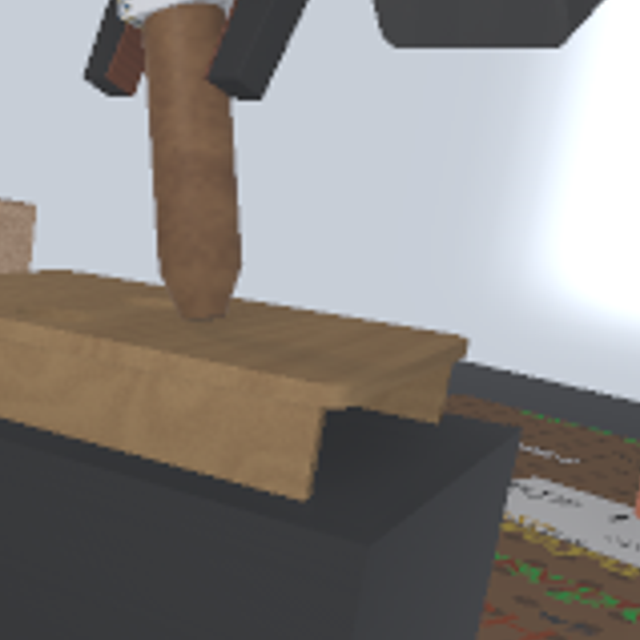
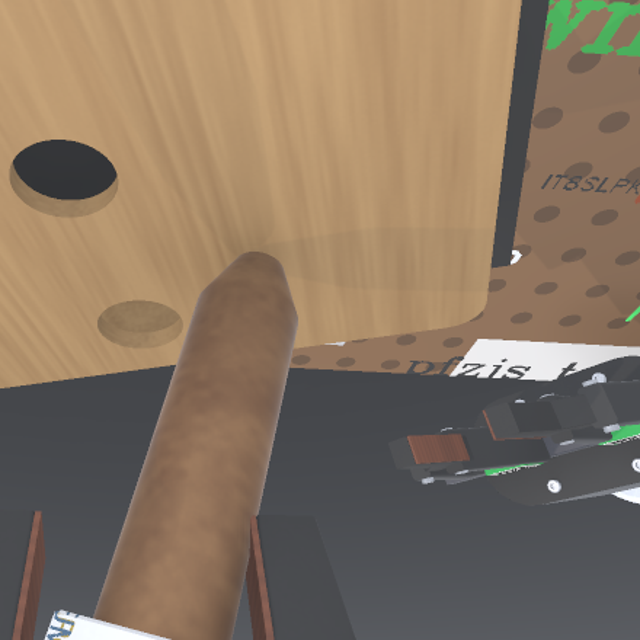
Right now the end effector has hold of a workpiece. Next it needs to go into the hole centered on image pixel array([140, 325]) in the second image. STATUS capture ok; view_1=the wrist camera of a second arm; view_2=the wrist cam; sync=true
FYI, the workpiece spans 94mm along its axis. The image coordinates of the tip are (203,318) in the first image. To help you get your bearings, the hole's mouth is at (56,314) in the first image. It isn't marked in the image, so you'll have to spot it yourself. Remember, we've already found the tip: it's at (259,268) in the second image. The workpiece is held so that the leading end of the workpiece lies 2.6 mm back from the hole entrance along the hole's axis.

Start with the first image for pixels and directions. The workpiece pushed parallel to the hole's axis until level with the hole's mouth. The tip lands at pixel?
(201,330)
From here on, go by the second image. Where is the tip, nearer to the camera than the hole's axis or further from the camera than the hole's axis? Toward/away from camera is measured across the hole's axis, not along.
nearer
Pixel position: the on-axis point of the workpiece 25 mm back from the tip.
(227,385)
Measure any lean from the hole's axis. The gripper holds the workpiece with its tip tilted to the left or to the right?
The tip is tilted to the right.
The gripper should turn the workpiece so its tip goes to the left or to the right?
So the tip goes to the left.
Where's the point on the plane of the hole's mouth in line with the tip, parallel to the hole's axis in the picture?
(257,257)
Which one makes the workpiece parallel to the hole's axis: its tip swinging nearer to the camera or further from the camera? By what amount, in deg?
2 degrees nearer
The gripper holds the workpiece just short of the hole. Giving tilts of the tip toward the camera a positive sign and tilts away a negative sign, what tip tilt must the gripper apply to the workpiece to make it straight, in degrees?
+2°
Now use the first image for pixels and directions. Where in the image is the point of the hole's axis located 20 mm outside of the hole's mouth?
(67,222)
